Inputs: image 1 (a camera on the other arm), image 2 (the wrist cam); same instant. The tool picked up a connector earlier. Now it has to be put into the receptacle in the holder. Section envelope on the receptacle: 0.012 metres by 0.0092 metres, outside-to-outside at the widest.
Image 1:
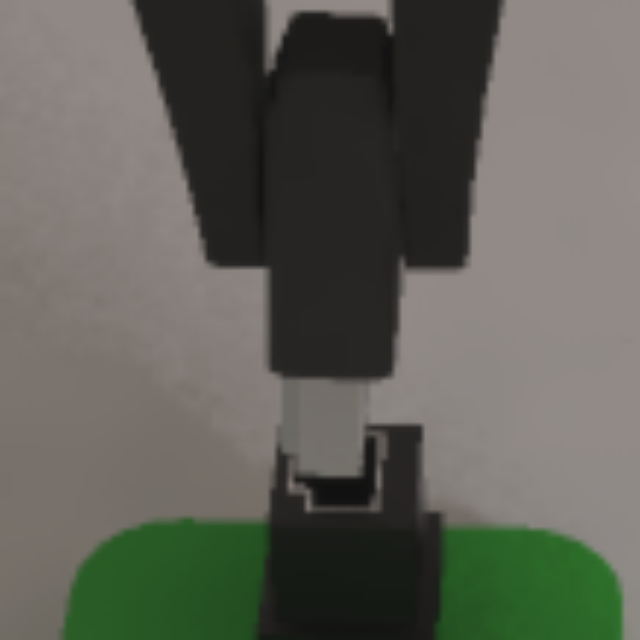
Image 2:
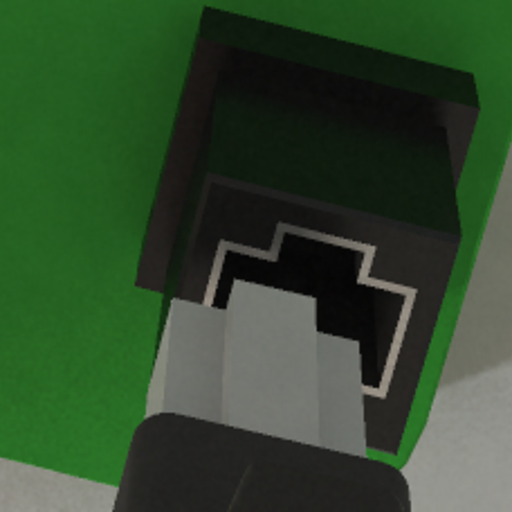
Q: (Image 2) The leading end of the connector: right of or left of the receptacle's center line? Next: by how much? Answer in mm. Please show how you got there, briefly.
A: Tip at (252,363), receptacle at (303,319)
Gap along the axis ≈ 7.5 mm
Pushed straight in, it lands at (256,297)
Its miss has a component of 47.1 px left
Scale that way ≈ 15.43 px/mm
Offset = 47.1 / 15.43 = 3.1 mm
Final answer: Left, 3.1 mm

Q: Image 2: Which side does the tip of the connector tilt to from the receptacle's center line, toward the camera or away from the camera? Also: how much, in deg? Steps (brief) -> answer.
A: Tip at (252,363)
10 mm back along its center line: (250,472)
If it were straight, that would be at (247,465)
The difference has a component of 7.0 px away from the camera
At about 15.98 px/mm, that's 7.0 / 15.98 = 0.4 mm
Its back end leans asin(0.4 / 10) = 2° that way, so its tip points toward the camera
Final answer: Toward, 2°

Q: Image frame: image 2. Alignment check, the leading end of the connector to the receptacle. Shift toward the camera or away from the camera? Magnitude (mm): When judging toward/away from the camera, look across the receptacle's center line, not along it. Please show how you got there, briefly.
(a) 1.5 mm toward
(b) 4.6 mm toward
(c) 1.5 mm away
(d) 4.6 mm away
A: Image 2: tip at (252,363), receptacle at (303,319)
Image 1: tip at (334,443), receptacle at (345,472)
Let g be the gap along the axis, d the offset away from image 2's camera, and s the offset to the right in image 2
s ≈ -3.1 mm
In image 2 it looks 2.6 mm out along the axis: 0.52 g + 0.86 d + 0.02 s = 2.6
In image 1 it looks 3.3 mm out along the axis: 0.73 g + 0.07 d + 0.68 s = 3.3
Solving: g = 7.5 mm, d = -1.5 mm
Final answer: c

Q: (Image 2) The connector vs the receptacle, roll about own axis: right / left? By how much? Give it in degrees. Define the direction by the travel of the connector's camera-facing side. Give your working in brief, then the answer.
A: Across its tip, its midline runs from (160,341) to (345,385)
Matched to the receptacle, that would run from (160,341) to (345,385)
So it's rolled about 0°
Final answer: 0°

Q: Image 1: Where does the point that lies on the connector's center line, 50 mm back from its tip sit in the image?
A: (334,66)

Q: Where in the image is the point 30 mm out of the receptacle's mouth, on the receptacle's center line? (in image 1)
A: (334,267)

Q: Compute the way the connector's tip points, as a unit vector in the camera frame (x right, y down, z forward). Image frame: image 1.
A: [0.03, 0.75, 0.66]

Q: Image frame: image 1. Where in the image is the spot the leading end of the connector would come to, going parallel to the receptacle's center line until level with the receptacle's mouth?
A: (337,492)
